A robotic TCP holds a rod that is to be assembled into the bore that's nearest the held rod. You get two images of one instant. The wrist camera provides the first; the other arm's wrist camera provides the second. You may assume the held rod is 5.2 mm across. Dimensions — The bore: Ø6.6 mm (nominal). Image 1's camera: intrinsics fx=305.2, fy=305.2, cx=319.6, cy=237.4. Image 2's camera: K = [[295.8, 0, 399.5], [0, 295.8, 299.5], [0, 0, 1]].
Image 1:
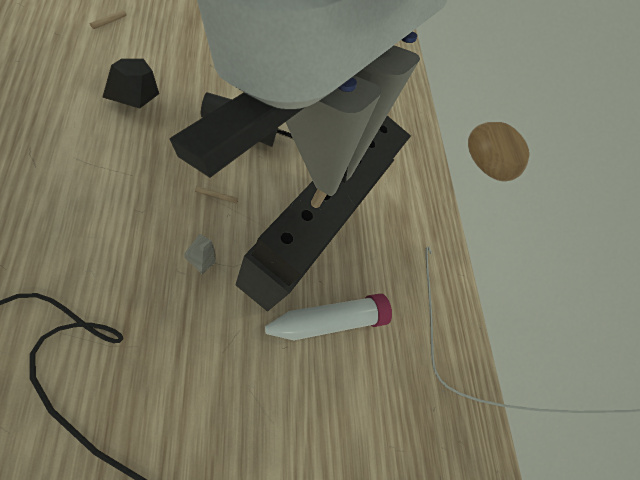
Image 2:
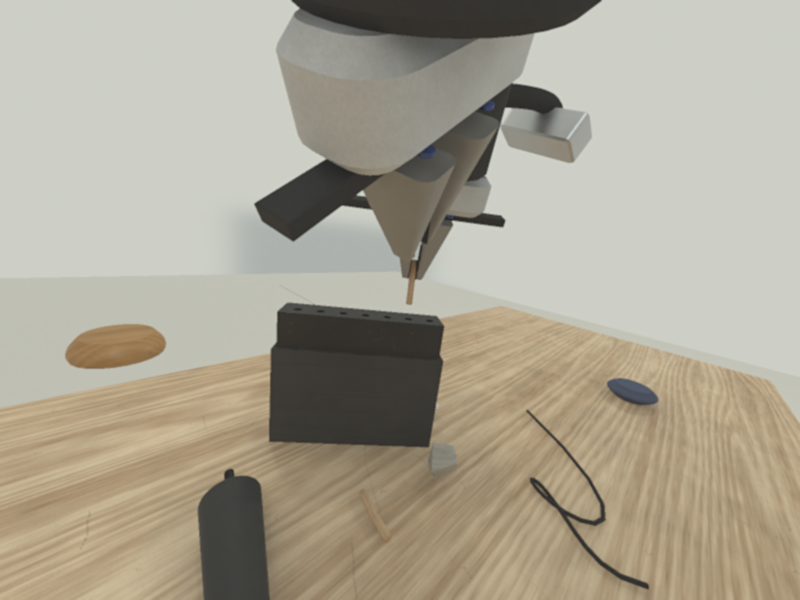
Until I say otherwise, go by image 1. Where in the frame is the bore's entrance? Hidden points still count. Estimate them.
x=307, y=215
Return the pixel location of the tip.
x=315, y=203
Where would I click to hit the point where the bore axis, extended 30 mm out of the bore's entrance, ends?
x=324, y=188
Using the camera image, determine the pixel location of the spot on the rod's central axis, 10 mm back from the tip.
x=321, y=193
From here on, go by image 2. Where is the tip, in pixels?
x=409, y=303
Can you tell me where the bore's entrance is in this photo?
x=408, y=319
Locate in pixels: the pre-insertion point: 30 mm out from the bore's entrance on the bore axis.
x=413, y=284
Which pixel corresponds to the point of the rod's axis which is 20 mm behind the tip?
x=411, y=280
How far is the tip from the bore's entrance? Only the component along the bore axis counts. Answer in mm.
13.1 mm
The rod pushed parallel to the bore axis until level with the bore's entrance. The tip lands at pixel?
x=407, y=318
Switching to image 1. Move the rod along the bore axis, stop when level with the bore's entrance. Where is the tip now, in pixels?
x=308, y=213
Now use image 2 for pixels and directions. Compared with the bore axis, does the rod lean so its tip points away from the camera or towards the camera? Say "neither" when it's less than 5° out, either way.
neither
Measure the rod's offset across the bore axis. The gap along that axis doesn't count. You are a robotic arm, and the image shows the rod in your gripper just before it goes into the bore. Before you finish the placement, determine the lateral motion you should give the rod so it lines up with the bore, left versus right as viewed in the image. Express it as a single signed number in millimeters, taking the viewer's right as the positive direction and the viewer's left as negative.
+1.3 mm
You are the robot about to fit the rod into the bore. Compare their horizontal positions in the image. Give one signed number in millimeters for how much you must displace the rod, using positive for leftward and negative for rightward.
-1.3 mm
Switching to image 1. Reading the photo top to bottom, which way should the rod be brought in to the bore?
Toward the bottom
